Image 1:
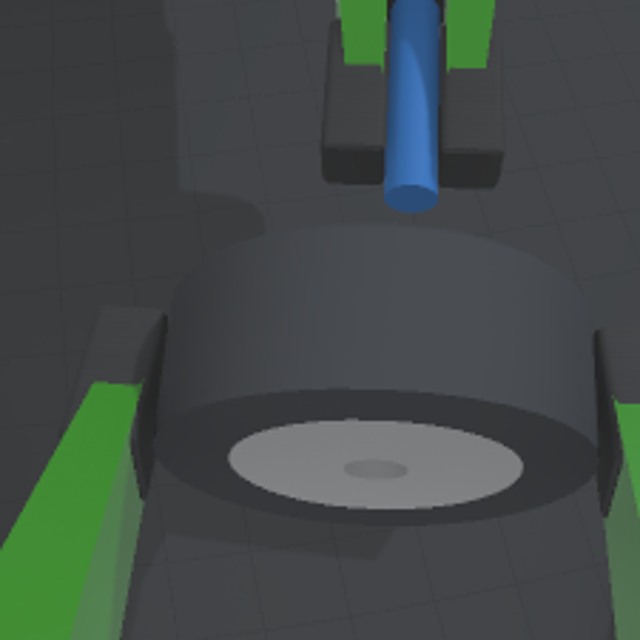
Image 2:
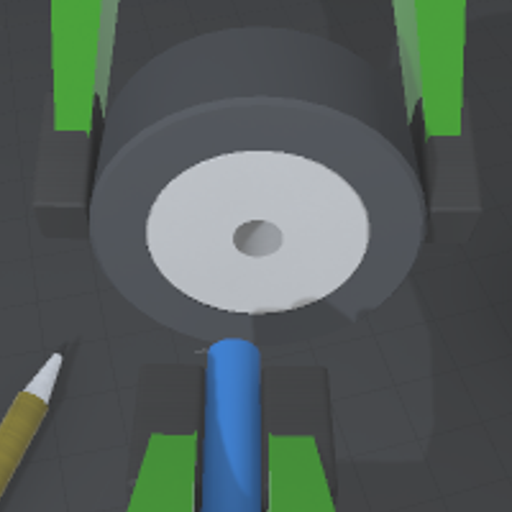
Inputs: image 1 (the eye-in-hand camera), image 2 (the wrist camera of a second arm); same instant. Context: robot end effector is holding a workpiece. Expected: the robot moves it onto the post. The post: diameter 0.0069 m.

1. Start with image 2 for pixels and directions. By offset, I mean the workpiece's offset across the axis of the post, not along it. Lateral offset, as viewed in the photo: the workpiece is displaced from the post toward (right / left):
Right
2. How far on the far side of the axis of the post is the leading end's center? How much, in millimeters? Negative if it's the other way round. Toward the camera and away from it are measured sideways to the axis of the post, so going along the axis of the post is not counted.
-3.3
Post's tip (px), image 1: (411, 199)
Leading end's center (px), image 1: (380, 323)
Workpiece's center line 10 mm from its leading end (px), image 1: (377, 402)
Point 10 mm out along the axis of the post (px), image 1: (409, 268)
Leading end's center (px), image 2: (258, 238)
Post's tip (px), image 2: (233, 356)
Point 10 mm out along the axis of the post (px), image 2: (234, 301)
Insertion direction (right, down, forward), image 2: [-0.01, 0.56, -0.83]
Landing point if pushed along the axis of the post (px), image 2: (259, 339)
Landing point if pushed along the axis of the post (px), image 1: (386, 184)
